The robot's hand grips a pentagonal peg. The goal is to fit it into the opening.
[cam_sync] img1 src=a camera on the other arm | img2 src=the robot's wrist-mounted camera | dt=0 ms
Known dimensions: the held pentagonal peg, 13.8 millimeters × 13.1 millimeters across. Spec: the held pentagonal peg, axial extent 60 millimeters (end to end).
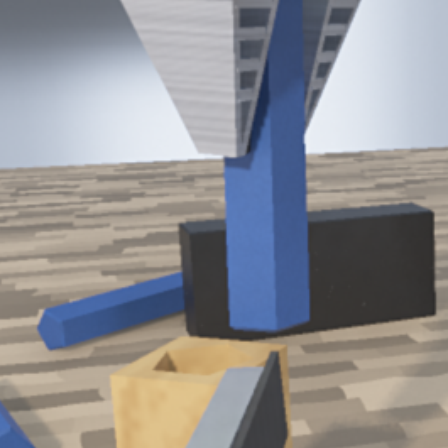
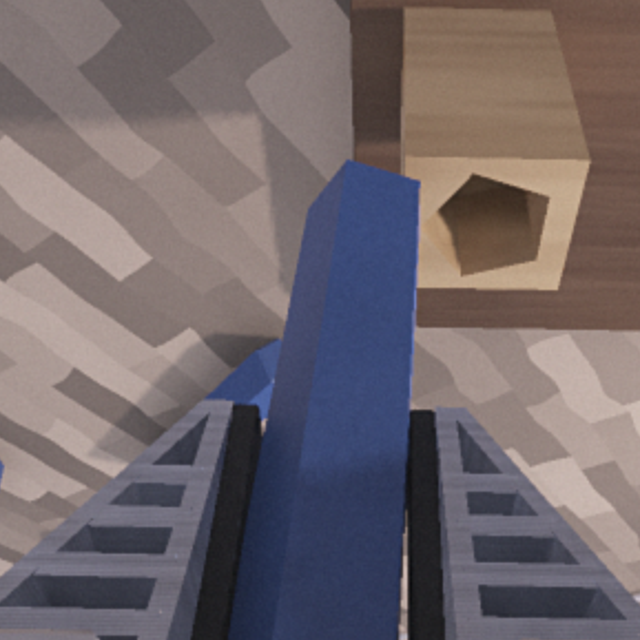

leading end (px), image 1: [268, 323]
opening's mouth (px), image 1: [202, 359]
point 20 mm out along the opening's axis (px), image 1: [193, 240]
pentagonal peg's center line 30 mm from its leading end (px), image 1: [262, 152]
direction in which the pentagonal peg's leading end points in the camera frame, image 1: [-0.01, 0.98, 0.20]
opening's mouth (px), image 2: [487, 228]
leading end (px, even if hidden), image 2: [370, 206]
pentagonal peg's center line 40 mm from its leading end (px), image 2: [335, 500]
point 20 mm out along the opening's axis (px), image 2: [501, 348]
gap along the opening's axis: 2 mm
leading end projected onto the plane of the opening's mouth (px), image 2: [370, 195]
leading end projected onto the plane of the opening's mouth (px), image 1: [268, 335]
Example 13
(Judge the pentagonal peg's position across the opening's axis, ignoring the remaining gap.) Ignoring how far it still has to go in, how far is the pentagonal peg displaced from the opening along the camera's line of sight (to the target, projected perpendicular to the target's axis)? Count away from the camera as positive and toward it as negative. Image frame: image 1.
+10 mm
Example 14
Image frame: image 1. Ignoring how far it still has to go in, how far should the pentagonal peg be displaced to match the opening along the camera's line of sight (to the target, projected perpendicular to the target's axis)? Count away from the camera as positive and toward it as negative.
-10 mm
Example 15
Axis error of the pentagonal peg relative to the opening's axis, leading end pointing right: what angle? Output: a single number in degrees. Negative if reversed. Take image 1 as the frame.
-1
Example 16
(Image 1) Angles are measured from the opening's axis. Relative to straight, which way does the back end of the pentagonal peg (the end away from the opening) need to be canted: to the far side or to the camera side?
Camera side
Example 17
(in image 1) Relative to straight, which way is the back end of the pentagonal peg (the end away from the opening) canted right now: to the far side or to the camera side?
Far side
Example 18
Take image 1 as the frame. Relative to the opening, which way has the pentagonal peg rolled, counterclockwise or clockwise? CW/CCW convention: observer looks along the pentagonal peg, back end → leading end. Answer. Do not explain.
counterclockwise
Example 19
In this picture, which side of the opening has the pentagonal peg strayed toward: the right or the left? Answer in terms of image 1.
It has strayed toward the right.
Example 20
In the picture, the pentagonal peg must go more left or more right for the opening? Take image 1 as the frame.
More left
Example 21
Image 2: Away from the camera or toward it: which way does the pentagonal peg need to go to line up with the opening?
away
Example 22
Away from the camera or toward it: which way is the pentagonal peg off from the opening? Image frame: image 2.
toward
